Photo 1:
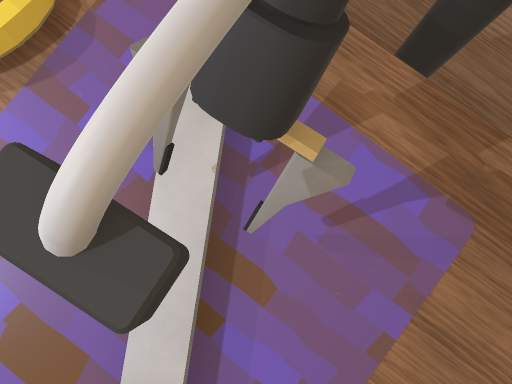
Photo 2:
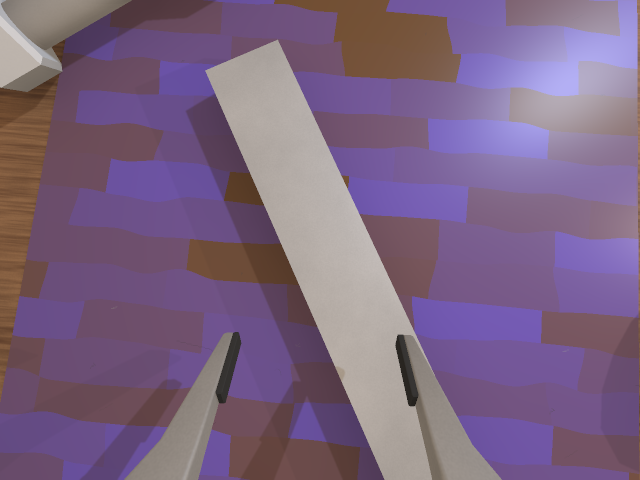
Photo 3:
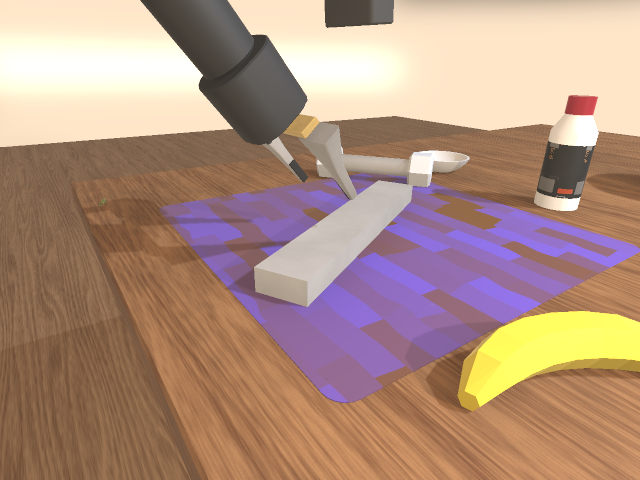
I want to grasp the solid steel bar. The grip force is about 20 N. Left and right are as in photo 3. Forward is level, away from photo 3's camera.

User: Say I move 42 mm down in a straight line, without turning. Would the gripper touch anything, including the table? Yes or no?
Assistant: Yes
